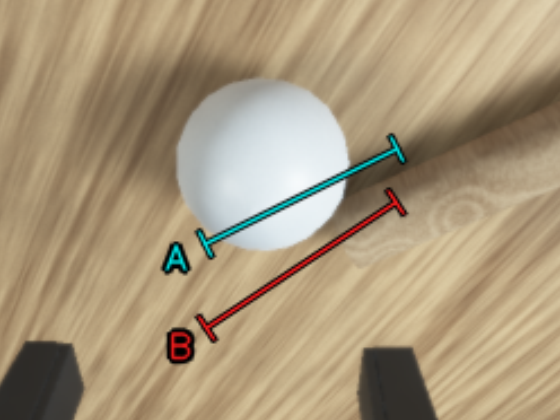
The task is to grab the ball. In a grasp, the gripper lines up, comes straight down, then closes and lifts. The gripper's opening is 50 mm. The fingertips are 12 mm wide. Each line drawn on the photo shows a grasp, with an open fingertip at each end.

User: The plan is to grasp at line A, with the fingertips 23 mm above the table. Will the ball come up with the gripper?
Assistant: Yes
